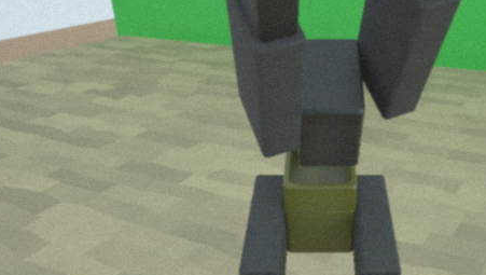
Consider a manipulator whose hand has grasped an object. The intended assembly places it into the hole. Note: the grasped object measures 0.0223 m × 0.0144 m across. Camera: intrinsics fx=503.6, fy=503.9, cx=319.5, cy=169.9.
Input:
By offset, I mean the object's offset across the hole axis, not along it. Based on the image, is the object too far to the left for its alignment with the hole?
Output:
No
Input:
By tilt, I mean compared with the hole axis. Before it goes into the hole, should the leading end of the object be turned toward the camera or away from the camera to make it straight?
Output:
toward
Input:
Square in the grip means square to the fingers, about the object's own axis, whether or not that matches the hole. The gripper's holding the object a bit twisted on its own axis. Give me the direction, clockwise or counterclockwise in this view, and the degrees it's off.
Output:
Clockwise, 21°
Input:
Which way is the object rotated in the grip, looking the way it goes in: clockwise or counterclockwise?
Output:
clockwise
